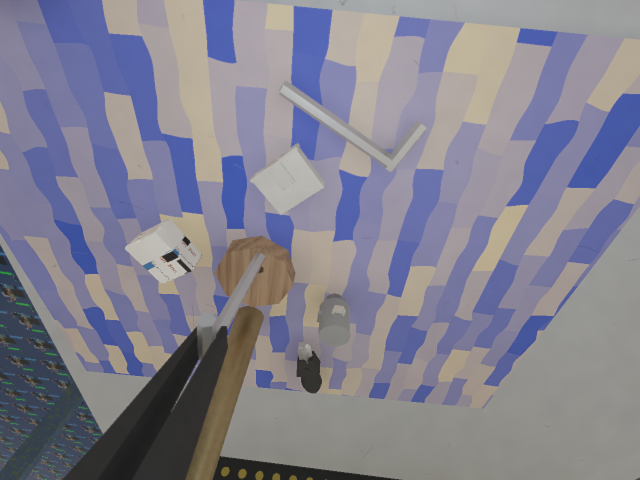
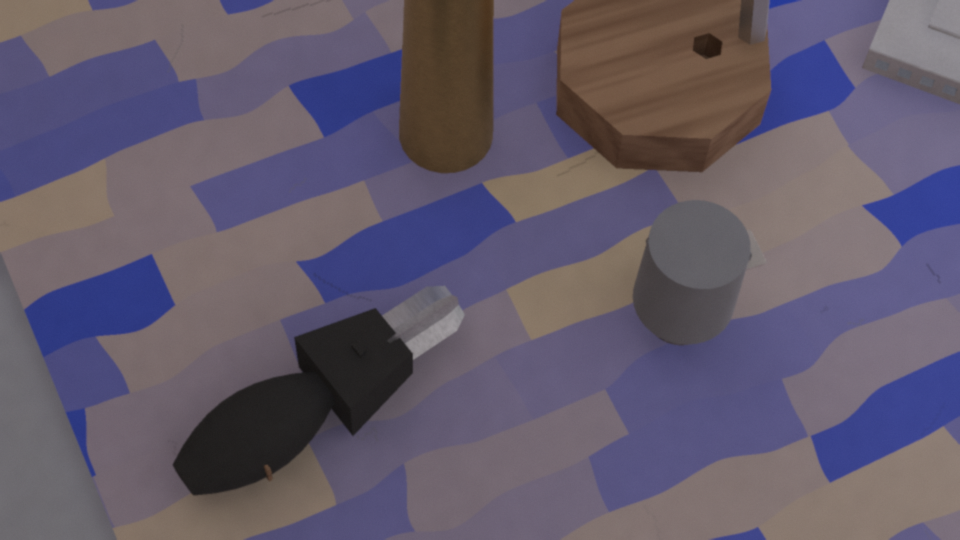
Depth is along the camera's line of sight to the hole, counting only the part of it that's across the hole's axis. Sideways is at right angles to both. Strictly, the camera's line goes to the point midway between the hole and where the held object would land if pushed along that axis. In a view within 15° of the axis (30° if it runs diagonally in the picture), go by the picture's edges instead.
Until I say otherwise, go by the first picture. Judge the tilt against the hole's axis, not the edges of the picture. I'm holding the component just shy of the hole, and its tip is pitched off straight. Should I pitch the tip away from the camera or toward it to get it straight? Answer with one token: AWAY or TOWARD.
AWAY

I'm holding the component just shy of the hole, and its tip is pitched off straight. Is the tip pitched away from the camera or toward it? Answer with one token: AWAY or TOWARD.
TOWARD

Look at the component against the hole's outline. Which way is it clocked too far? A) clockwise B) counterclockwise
A

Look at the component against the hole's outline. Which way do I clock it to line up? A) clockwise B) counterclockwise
B

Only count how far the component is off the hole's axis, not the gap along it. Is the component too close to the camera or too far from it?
Too close

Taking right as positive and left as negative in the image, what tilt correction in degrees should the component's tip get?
-6°

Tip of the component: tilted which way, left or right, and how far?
6° to the right
